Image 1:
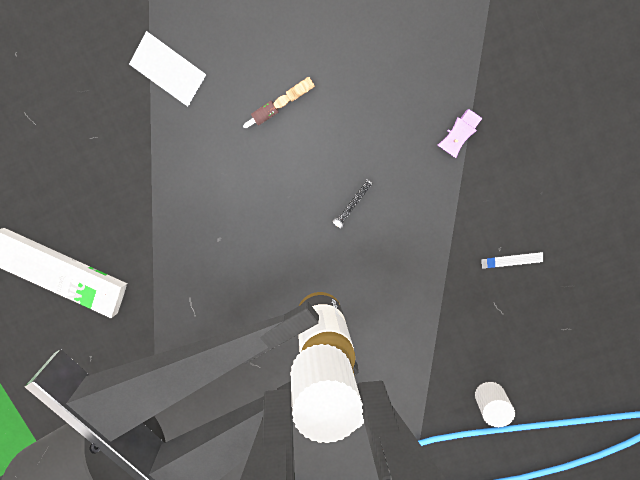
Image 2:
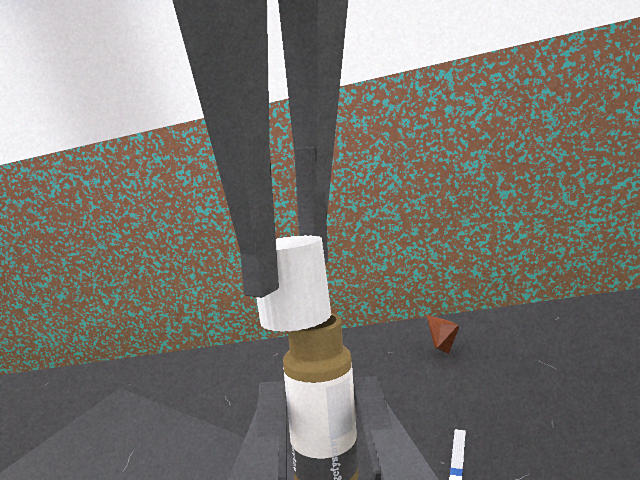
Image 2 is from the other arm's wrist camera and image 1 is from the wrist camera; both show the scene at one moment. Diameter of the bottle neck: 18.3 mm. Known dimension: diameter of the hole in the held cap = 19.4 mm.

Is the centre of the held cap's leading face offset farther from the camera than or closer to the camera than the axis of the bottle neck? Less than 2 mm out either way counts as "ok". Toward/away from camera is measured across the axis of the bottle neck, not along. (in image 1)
closer
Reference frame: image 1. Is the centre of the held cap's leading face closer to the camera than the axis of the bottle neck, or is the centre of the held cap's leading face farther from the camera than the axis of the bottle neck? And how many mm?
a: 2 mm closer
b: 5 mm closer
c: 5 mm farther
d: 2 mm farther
b
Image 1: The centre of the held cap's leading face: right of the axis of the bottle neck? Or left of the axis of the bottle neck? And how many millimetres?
left, 4 mm
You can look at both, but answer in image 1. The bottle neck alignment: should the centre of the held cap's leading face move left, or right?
right
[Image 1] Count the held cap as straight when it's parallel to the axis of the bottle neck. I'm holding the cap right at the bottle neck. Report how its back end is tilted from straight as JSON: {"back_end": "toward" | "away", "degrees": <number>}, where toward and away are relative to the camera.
{"back_end": "toward", "degrees": 3}
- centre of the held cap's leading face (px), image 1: [321, 372]
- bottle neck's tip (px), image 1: [331, 377]
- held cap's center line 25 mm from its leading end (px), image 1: [327, 411]
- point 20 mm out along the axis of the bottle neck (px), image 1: [337, 411]
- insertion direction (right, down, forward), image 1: [-0.07, -0.29, 0.95]
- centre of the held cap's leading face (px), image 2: [296, 317]
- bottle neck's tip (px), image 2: [314, 320]
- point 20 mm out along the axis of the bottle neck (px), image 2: [309, 263]
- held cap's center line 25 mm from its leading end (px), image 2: [285, 244]
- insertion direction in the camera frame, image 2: [0.08, 0.98, 0.19]
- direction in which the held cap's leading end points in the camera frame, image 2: [0.13, 0.98, 0.16]
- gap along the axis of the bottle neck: 2 mm
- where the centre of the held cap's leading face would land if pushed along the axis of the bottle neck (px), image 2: [296, 323]
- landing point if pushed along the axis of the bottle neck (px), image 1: [320, 369]
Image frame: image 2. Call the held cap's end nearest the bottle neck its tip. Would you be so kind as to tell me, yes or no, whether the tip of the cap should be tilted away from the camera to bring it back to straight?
Yes
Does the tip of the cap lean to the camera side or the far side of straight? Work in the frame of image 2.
It leans to the camera side, by 2°.
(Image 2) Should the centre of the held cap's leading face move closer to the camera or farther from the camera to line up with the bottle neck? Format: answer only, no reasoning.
farther
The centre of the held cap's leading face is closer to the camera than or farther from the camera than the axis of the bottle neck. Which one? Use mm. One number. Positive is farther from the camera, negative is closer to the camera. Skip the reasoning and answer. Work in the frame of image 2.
-1
